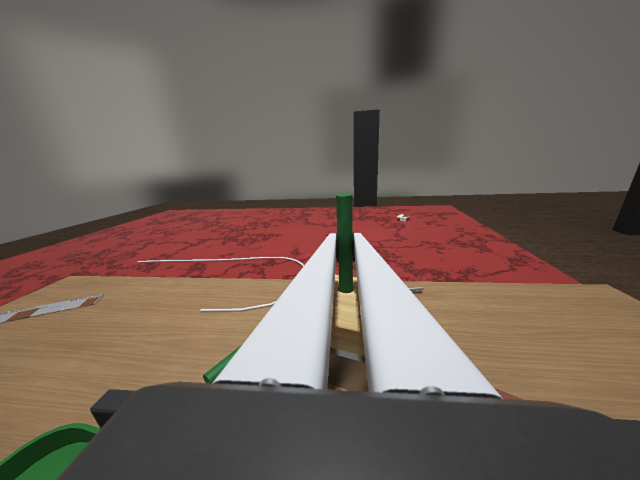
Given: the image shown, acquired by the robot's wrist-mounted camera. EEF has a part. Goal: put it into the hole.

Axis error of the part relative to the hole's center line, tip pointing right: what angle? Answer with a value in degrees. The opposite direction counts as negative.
0.1
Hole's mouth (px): (346, 288)
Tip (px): (346, 288)
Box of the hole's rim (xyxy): [338, 284, 353, 292]
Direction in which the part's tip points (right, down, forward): [0.06, 0.94, 0.35]
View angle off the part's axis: 57.6 degrees
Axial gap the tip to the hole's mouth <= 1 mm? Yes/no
Yes
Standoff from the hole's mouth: 0 mm
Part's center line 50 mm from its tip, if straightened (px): (345, 227)
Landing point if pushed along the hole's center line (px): (346, 288)
